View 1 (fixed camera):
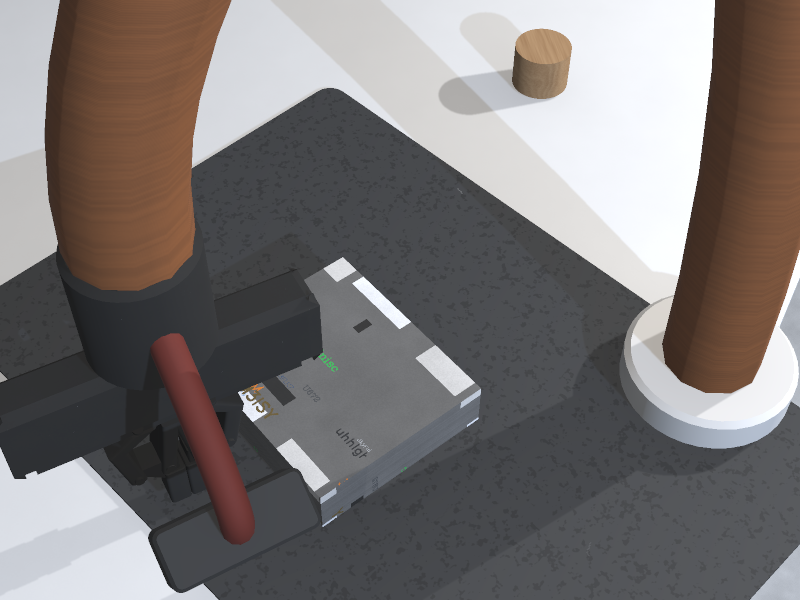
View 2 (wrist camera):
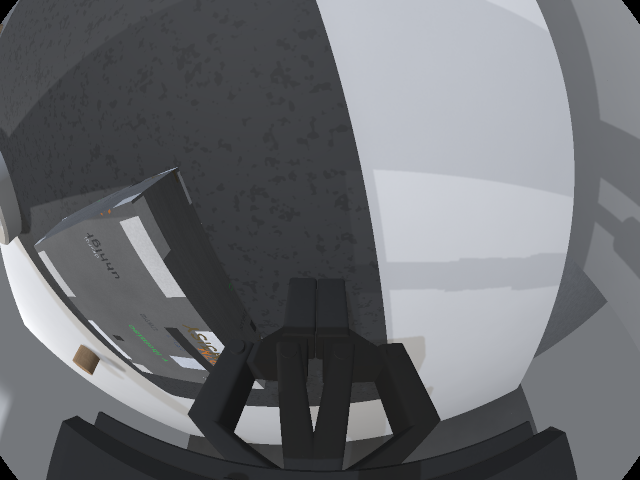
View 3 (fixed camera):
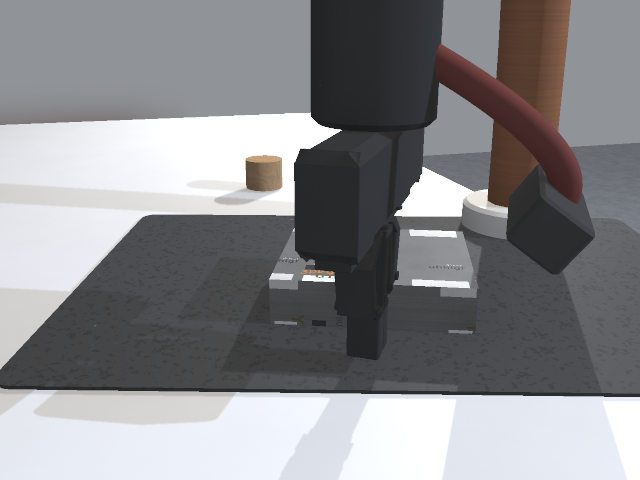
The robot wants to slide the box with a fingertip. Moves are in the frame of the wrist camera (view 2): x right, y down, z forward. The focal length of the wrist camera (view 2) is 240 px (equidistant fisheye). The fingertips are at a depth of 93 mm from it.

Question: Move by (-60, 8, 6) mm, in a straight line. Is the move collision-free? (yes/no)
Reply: no
